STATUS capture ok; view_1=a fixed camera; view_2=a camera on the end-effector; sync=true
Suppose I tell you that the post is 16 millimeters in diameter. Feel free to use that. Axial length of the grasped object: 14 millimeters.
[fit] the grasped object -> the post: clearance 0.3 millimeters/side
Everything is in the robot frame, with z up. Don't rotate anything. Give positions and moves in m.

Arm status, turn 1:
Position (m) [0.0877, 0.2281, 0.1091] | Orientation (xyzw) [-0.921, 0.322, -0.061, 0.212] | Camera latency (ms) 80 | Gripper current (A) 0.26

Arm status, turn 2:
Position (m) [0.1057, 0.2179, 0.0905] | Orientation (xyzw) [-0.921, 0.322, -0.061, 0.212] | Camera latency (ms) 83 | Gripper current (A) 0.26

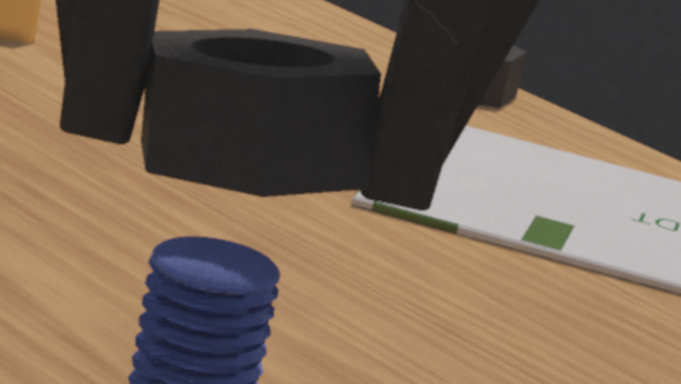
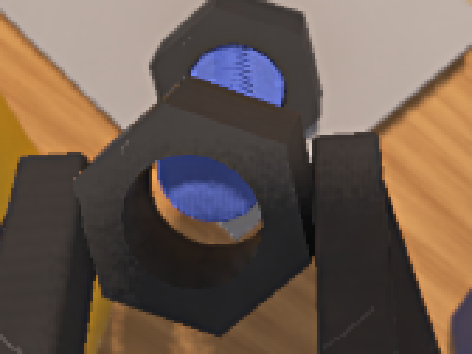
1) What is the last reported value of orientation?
[-0.921, 0.322, -0.061, 0.212]
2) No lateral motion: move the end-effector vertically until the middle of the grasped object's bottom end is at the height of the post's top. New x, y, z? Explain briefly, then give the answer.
Now at [0.1057, 0.2179, 0.0905]
Move by [0.0000, 0.0000, -0.0111]
x: 0.1057 + 0.0000 = 0.1057
y: 0.2179 + 0.0000 = 0.2179
z: 0.0905 - 0.0111 = 0.0794
Answer: [0.1057, 0.2179, 0.0794]
